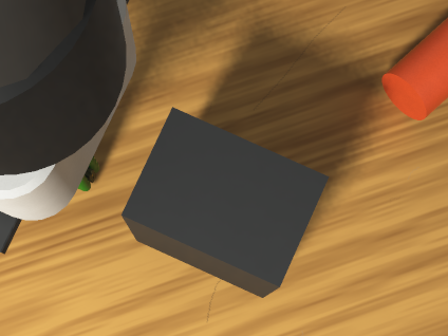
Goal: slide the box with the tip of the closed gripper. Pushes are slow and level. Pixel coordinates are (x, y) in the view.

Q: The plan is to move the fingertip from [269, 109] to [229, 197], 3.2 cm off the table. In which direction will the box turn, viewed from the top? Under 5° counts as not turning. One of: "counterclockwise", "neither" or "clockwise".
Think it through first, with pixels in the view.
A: In the view, it goes mostly down.
The center of mass is at [222, 212].
The push's line passes through the center of mass.
Pushing down, through the center of mass, slides it with almost no turn.
Answer: neither
